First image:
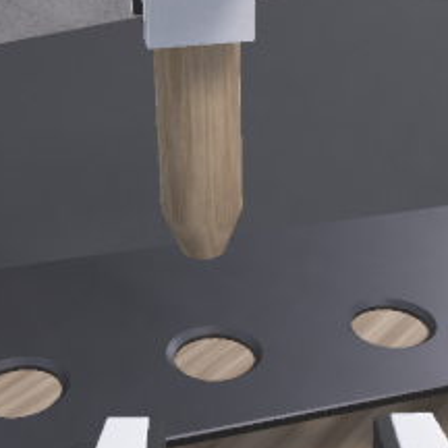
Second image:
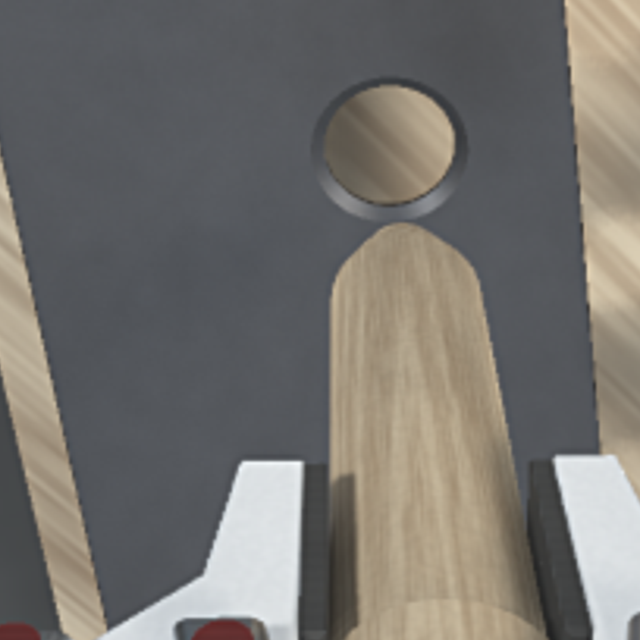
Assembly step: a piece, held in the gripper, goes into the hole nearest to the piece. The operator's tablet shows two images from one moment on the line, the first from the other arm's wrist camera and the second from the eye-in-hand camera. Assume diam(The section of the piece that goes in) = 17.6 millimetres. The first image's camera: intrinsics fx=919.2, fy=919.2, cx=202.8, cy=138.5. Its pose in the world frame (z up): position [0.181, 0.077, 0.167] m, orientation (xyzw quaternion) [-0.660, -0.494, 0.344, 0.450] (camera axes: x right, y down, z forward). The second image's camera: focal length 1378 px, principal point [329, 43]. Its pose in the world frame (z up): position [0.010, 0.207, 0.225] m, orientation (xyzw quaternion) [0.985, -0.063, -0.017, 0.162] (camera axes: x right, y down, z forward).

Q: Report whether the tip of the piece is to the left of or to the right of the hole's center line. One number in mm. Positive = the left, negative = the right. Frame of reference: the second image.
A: -0.6

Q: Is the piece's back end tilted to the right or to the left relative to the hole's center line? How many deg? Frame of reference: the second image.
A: 0°

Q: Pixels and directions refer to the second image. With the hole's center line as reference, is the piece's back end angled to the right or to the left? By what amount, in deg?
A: 0°

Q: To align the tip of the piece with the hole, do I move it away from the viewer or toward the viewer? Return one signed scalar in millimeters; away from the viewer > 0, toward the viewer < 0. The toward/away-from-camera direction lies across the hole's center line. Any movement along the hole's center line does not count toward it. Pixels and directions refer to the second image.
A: -2.5

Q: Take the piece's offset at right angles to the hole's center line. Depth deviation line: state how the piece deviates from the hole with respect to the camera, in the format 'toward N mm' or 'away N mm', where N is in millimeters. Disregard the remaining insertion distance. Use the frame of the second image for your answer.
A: away 2.5 mm

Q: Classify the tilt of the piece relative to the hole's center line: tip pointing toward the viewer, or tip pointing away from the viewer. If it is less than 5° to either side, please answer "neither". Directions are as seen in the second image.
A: neither

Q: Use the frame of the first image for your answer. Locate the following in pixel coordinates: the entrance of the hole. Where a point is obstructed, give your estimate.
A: [214, 351]

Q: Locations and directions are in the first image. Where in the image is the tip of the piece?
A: [203, 249]

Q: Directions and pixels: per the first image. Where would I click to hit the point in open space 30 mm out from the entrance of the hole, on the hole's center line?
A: [213, 236]

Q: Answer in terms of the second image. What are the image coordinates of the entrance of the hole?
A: [389, 150]

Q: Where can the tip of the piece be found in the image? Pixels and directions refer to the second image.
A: [402, 256]

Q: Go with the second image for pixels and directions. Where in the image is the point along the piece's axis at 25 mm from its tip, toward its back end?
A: [412, 370]

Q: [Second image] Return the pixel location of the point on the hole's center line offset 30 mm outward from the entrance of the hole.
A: [396, 247]

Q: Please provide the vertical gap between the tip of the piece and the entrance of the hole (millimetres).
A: 27.7 mm

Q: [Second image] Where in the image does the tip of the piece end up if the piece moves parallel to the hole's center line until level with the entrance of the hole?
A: [395, 166]

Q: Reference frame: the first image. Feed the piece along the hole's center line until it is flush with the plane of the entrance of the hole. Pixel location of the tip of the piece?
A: [204, 355]
